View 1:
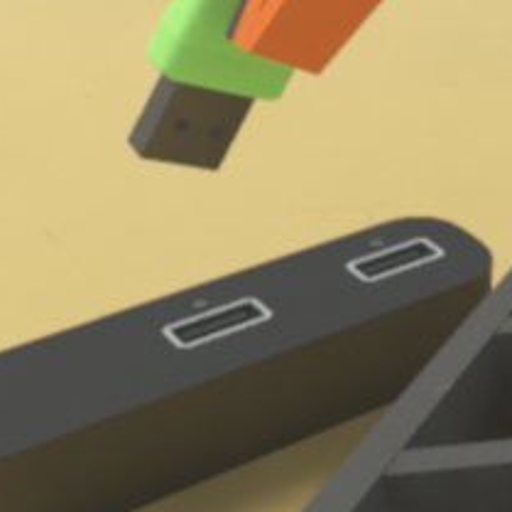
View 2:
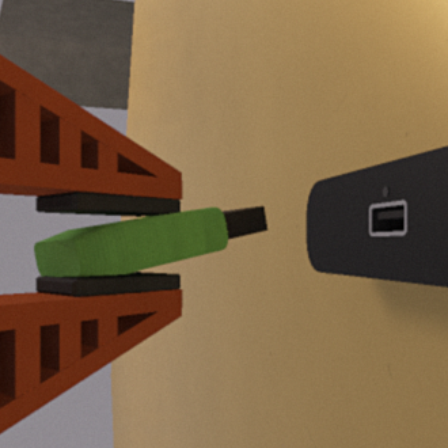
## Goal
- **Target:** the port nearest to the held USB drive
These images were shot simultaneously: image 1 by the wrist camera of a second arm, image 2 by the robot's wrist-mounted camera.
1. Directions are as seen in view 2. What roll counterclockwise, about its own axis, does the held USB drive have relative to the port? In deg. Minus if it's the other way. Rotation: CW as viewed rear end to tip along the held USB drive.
0

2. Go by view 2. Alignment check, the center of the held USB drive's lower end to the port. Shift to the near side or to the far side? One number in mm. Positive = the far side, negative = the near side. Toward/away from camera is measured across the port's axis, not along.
-5

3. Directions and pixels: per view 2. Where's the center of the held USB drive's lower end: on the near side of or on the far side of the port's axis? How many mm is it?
5 mm to the far side

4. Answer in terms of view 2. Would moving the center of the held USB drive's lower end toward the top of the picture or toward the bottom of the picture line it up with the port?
up

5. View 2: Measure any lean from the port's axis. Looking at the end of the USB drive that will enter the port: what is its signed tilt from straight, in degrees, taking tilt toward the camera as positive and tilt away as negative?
-27°

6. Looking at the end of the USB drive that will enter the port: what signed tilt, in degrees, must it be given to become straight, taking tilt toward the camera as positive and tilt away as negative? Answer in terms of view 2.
27°

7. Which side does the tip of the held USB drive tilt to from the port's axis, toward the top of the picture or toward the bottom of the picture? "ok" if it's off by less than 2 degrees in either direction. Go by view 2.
up
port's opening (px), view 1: [217, 322]
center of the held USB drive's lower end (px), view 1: [172, 157]
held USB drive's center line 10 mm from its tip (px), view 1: [206, 91]
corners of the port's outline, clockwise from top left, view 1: [167, 329], [250, 300], [267, 315], [183, 345]
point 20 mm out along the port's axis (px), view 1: [209, 193]
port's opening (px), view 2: [387, 219]
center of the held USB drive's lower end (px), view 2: [244, 220]
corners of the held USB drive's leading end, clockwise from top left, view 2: [221, 211], [265, 205], [269, 230], [225, 234]
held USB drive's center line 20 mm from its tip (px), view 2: [153, 238]
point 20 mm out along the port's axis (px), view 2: [289, 217]
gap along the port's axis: 27 mm
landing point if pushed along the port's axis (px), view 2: [374, 222]
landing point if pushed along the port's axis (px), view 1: [186, 335]
